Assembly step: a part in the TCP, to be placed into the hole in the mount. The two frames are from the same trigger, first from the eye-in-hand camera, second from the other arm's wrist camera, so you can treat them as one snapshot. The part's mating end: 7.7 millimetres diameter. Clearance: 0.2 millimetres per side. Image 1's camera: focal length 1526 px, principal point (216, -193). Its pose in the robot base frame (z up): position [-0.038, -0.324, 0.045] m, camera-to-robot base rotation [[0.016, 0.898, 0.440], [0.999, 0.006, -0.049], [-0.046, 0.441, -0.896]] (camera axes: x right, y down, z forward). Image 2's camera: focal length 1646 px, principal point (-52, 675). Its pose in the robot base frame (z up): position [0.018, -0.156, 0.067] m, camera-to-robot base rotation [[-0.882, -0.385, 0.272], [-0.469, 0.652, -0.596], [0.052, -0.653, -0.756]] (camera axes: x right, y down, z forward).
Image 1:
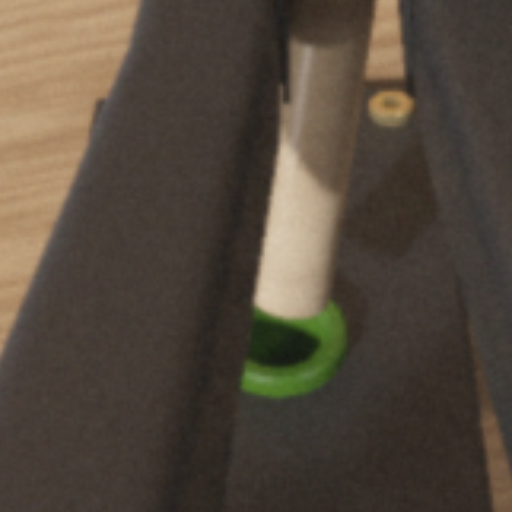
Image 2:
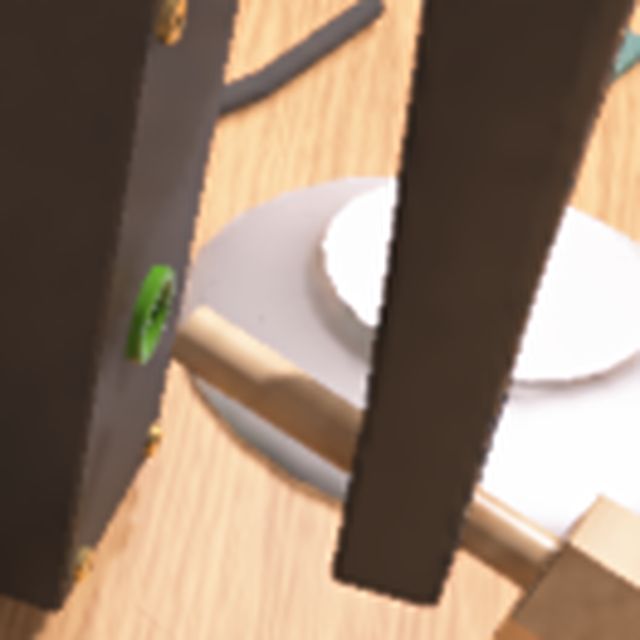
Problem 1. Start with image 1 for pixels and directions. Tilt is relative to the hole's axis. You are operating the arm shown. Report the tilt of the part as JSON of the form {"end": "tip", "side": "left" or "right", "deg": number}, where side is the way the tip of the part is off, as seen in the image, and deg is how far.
{"end": "tip", "side": "left", "deg": 11}
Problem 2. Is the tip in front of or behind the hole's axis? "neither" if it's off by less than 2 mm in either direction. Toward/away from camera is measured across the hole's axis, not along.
neither
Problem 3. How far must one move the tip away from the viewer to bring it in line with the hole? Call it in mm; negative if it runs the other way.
+0.1
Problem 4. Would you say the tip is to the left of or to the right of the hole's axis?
right
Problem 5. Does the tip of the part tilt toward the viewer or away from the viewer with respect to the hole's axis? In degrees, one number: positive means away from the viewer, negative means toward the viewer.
-10
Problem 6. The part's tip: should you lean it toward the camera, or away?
away
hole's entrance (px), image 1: (279, 328)
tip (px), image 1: (288, 293)
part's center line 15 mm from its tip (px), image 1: (310, 149)
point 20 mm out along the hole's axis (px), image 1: (265, 160)
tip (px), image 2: (186, 332)
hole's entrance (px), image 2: (157, 318)
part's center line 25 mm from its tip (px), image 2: (350, 440)
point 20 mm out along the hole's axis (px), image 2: (306, 364)
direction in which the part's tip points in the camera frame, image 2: [-0.79, -0.57, 0.20]
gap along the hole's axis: 4.3 mm
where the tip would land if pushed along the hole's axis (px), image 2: (154, 322)
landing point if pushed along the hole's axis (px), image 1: (291, 328)
